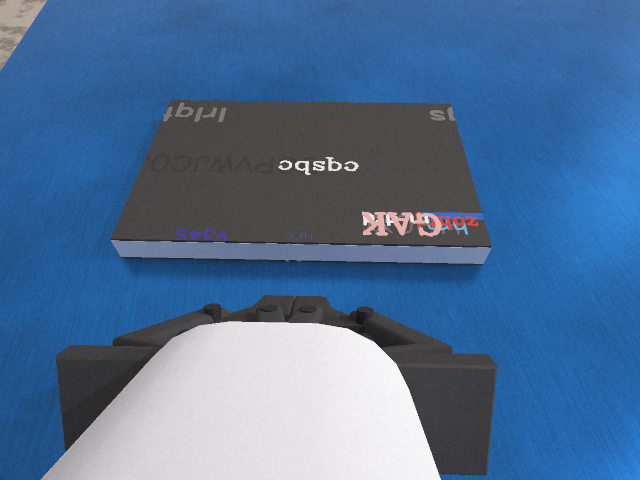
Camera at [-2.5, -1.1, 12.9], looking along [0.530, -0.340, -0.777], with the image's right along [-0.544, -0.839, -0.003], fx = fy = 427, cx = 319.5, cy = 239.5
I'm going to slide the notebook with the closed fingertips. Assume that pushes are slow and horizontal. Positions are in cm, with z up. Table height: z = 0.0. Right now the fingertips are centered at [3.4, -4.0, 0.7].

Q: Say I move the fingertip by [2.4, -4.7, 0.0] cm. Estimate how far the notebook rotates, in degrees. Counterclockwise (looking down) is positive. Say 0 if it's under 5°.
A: 13
